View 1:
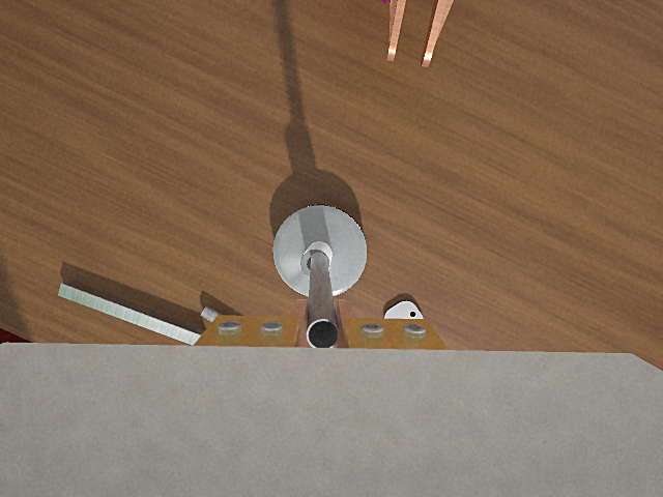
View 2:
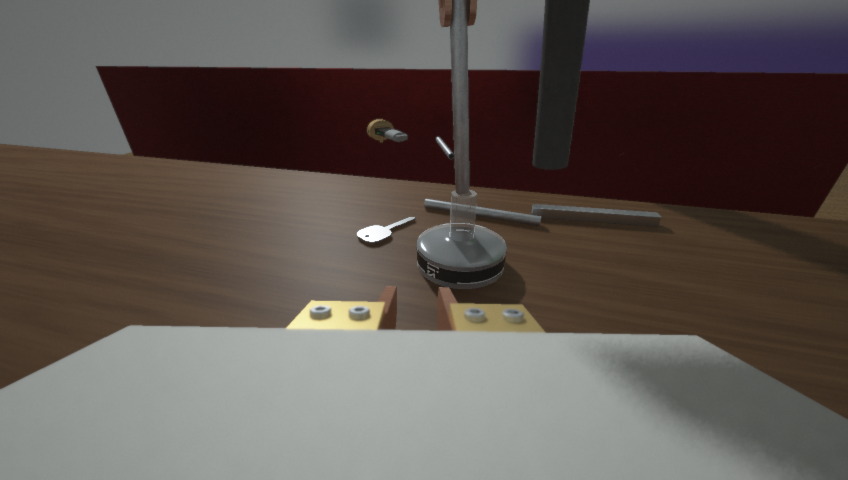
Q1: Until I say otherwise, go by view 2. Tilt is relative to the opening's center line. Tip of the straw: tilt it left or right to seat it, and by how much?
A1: Left by 4°

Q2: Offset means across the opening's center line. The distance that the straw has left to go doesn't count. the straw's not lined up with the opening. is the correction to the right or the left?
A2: to the right

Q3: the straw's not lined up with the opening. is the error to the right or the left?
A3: to the left

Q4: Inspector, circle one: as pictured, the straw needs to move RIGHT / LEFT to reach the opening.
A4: Right

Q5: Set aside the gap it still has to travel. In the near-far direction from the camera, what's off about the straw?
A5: It's too near the camera.

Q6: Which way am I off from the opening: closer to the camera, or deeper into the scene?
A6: Closer to the camera.

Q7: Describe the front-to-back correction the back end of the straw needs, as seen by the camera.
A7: Leaning away from the camera
